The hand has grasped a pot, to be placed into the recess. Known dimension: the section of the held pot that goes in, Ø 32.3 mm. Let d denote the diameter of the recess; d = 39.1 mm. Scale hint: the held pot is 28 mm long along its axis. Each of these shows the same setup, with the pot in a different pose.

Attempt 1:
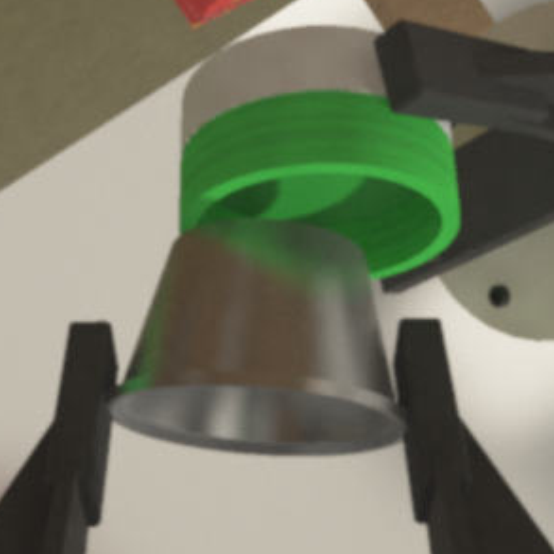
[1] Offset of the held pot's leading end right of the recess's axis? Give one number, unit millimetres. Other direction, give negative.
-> -8

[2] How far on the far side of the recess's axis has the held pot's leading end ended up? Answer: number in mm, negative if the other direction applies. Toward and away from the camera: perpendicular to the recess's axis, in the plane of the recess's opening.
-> +6

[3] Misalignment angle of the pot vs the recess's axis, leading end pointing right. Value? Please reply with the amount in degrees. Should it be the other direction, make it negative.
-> +5

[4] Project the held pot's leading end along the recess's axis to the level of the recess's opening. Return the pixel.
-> (268, 250)

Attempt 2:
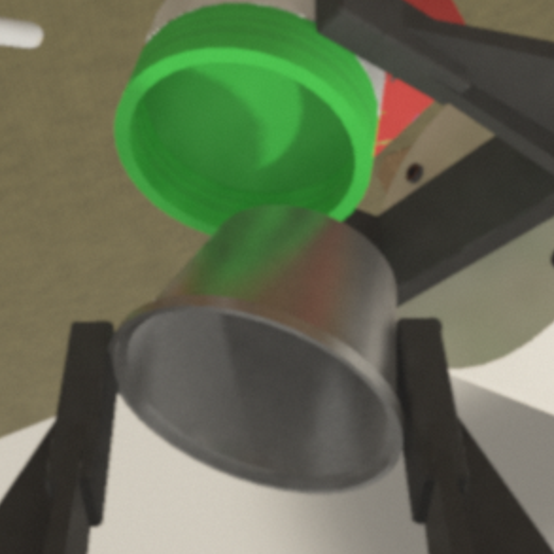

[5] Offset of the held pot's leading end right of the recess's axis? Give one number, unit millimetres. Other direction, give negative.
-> +15

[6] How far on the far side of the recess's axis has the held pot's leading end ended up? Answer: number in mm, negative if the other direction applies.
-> +10

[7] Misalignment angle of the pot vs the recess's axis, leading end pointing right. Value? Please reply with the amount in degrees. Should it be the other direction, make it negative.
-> +8

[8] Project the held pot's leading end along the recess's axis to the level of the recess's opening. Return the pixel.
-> (313, 215)

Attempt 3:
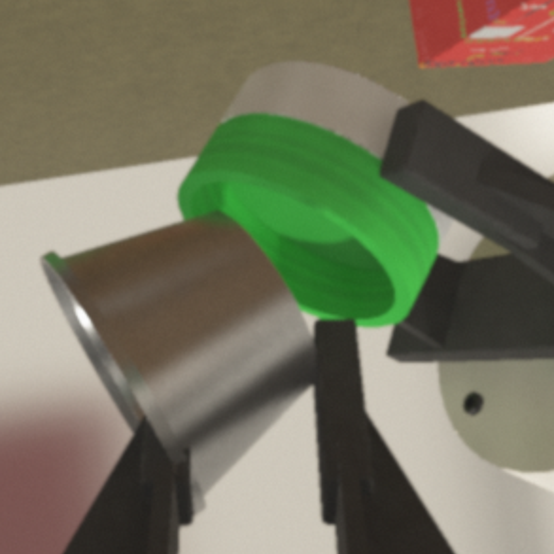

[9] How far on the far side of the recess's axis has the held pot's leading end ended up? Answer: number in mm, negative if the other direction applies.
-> -4

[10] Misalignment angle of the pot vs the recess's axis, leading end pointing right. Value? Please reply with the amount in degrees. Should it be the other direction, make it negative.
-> +28

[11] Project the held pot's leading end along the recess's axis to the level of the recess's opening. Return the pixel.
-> (291, 245)

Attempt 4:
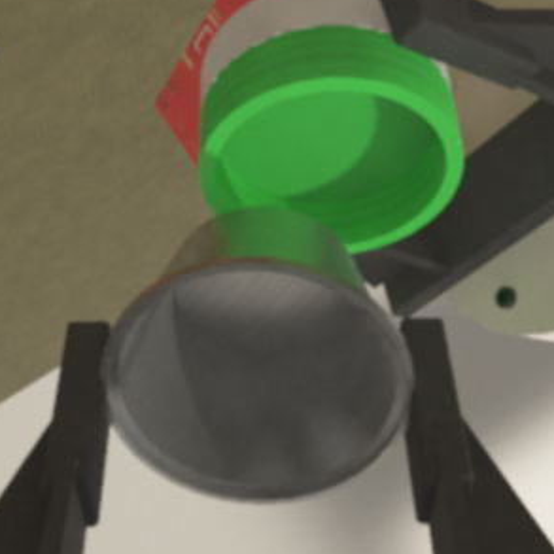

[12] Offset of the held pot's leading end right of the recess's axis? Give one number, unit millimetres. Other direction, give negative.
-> -12

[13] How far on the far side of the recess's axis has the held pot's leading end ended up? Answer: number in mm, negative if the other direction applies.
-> +13

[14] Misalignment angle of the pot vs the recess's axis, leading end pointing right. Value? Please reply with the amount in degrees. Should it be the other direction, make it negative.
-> +2

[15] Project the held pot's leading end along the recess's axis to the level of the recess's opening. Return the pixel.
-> (262, 227)

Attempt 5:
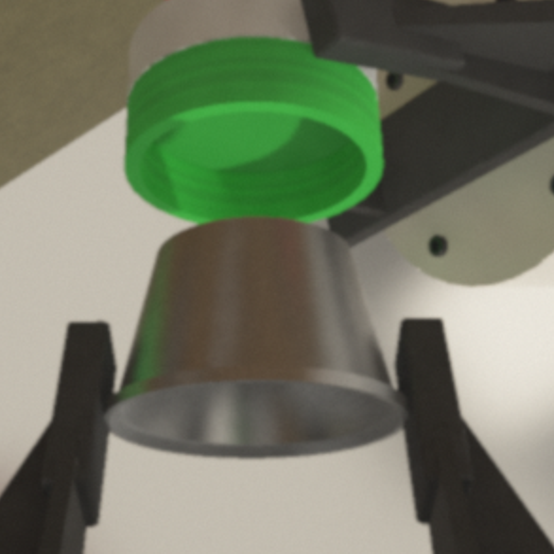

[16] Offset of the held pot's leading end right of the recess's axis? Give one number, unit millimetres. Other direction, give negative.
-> 0

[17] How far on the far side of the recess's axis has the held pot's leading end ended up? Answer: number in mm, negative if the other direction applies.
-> 0

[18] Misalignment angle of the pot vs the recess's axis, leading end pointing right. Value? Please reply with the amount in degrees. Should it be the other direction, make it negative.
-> 0

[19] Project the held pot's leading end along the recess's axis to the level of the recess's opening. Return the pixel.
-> (253, 173)

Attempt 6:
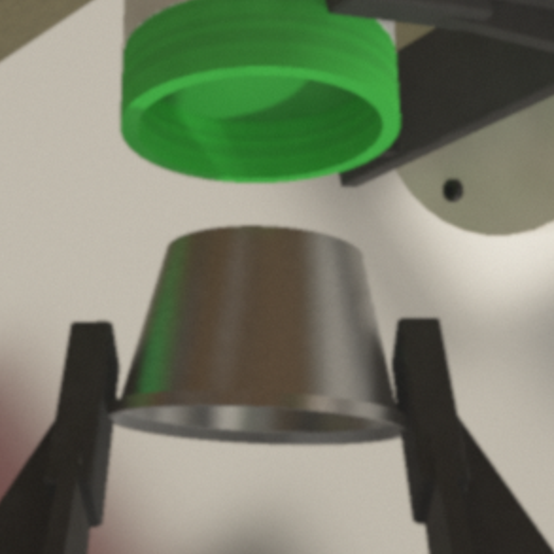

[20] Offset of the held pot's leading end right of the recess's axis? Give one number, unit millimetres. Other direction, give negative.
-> +1

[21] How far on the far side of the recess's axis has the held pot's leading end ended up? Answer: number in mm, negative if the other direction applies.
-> +10

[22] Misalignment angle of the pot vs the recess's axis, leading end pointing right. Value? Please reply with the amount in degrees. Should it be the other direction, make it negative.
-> +3

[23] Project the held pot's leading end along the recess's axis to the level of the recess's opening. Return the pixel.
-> (263, 156)
